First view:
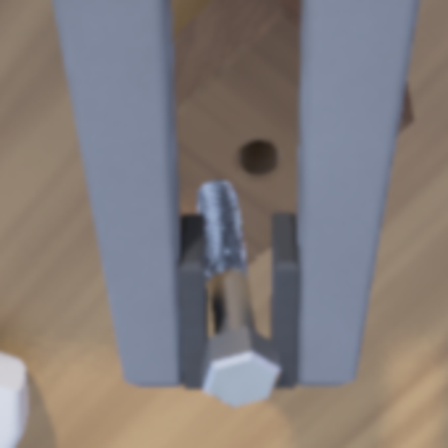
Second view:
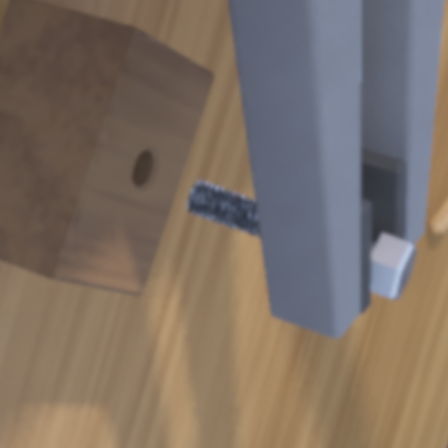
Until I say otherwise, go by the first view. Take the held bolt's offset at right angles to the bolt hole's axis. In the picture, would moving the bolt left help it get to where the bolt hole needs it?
No
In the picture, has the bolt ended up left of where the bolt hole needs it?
Yes
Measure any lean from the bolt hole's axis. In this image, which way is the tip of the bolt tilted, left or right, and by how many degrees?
Left, 5 degrees
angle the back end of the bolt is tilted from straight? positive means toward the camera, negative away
-7°
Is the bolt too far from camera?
No
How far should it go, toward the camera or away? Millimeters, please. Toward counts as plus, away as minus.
-2 mm
